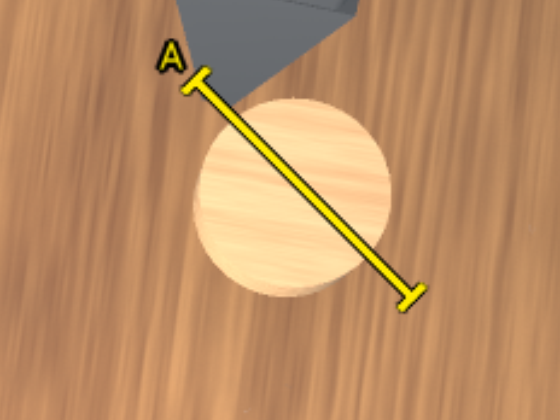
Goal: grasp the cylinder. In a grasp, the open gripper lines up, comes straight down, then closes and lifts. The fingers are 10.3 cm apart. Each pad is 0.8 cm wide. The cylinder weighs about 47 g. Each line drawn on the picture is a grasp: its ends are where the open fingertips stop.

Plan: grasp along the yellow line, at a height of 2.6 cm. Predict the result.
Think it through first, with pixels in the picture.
Open fingertips: (195, 80) and (411, 297)
Way in: clear.
Between the pads: nothing. They close 0.2 cm short of it.
Answer: The fingers miss it, and close on air.
